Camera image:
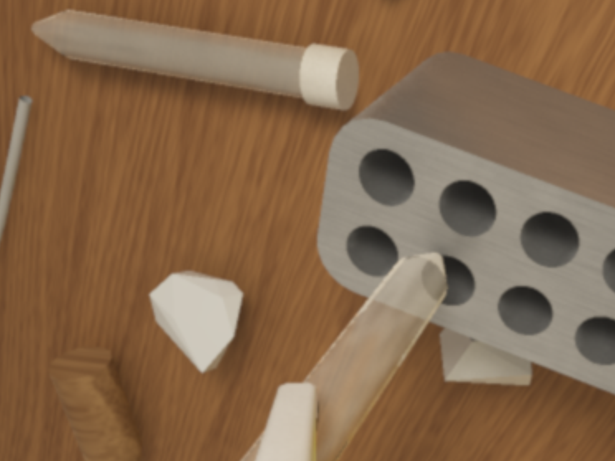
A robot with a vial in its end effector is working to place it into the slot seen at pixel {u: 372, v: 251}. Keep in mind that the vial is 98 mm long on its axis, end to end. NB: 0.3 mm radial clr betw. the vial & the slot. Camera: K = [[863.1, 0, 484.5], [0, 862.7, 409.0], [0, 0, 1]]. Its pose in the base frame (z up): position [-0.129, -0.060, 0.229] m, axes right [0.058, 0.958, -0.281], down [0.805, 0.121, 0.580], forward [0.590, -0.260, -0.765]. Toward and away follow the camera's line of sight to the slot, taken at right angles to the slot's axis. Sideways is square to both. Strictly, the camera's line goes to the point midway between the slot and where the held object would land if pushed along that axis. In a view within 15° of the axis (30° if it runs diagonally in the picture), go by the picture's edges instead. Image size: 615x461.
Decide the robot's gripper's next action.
Shift the vial 12.7 mm to the left and 10.9 mm away from the viewer. Then slide it straight in.
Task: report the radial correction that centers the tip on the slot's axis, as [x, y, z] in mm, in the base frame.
[0.1, -16.7, 0.0]
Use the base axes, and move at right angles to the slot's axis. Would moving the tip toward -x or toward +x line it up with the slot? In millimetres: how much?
+x, 0.1 mm
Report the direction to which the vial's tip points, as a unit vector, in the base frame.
[0.00, 0.00, -1.00]
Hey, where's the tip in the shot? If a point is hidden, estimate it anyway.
(436, 259)
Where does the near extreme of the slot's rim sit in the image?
(386, 233)
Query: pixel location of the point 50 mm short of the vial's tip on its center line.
(351, 376)
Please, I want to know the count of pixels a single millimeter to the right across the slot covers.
4.2
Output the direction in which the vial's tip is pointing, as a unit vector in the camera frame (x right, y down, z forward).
[0.28, -0.58, 0.77]
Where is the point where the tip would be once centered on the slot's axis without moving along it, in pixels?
(370, 254)
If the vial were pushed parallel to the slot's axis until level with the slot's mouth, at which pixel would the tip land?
(437, 256)
